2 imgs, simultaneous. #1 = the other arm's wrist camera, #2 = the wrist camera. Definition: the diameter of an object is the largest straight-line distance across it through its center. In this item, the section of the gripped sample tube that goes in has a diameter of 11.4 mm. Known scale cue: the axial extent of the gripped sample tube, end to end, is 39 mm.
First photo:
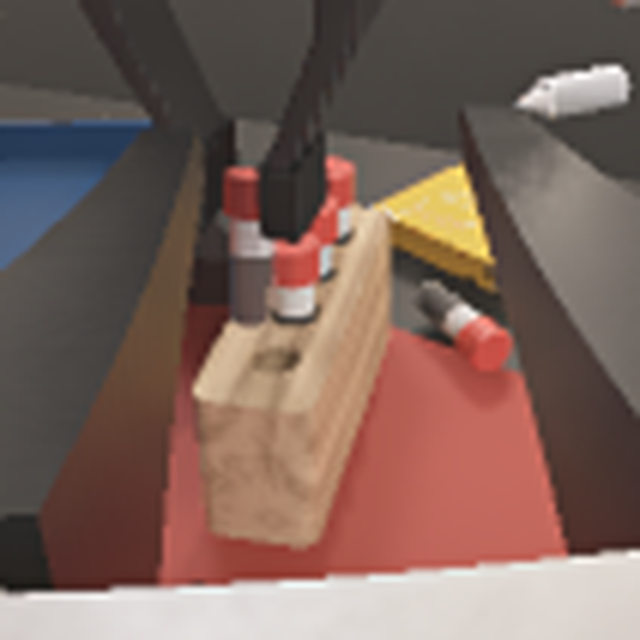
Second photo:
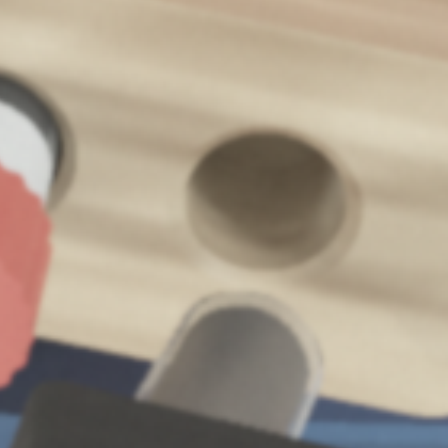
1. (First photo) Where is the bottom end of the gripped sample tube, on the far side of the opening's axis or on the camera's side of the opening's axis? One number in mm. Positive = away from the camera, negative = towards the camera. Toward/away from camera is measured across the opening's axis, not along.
1.0
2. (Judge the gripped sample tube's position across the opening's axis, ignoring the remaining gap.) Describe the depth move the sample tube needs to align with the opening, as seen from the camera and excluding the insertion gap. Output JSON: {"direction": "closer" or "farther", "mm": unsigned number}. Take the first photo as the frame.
{"direction": "closer", "mm": 1.0}
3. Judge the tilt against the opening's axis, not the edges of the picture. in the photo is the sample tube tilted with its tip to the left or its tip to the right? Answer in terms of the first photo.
left
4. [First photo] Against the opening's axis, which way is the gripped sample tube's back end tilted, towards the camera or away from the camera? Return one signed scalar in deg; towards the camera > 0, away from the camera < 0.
-14
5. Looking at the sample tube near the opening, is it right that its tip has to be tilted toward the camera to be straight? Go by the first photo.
No
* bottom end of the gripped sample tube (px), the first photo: [250, 322]
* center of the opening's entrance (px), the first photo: [273, 357]
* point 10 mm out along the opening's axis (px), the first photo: [272, 324]
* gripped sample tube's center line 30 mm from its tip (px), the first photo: [252, 209]
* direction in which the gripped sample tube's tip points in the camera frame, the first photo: [-0.05, 0.97, 0.25]
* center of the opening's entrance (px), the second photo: [264, 211]
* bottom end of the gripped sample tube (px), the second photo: [251, 349]
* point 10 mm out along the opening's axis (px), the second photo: [261, 284]
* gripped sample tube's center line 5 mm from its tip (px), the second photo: [233, 387]
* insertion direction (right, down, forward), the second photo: [0.10, -0.57, 0.81]
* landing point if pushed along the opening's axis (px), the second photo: [255, 271]
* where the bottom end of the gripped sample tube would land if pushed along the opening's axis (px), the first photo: [252, 355]
